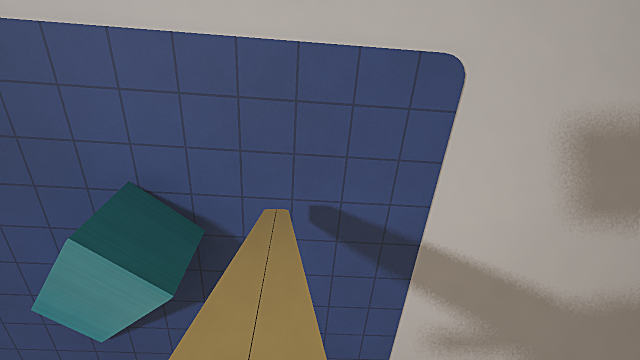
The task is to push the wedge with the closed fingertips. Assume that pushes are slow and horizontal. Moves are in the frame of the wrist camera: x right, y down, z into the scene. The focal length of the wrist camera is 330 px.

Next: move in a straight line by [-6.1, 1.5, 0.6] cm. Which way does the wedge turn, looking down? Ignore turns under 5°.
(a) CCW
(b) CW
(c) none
a

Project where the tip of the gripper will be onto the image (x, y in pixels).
[109, 255]

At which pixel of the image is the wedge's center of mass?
[114, 273]

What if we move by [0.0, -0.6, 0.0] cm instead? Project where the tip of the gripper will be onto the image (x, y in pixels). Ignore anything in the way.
[277, 199]
